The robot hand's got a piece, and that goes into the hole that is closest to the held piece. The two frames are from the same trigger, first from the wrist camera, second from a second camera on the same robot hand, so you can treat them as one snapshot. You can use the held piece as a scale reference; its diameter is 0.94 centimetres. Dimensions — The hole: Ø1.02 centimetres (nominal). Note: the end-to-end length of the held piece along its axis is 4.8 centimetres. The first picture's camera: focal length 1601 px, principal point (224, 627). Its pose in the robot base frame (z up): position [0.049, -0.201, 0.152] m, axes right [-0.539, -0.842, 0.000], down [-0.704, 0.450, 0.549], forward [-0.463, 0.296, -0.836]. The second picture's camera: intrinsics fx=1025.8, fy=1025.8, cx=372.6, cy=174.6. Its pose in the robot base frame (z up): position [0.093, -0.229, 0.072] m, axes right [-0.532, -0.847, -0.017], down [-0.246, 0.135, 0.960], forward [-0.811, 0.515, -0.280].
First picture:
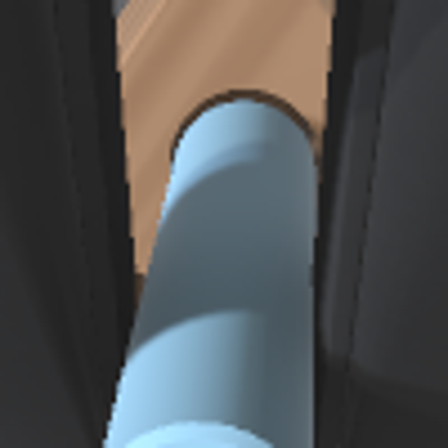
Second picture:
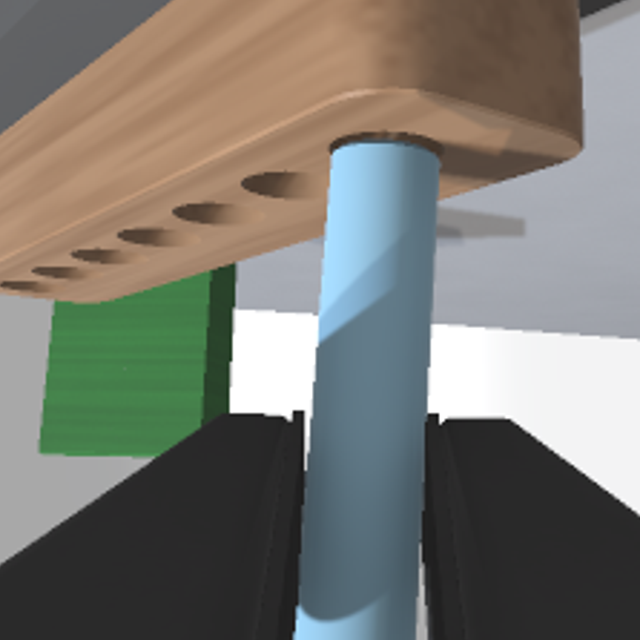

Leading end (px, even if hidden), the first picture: (244, 170)
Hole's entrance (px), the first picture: (244, 166)
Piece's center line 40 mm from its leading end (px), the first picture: (211, 438)
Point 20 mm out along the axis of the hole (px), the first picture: (248, 274)
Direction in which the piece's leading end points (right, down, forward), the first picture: [0.05, -0.55, 0.83]
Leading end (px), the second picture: (386, 154)
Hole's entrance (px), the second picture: (386, 150)
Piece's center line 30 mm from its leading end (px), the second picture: (362, 515)
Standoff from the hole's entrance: 0 mm
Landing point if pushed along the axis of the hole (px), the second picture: (386, 150)
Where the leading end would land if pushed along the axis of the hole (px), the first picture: (244, 168)
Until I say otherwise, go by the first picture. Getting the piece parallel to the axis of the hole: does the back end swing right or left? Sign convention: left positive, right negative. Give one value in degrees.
-3
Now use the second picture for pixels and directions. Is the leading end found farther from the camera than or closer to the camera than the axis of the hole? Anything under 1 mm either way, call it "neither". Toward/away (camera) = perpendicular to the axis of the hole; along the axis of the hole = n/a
neither
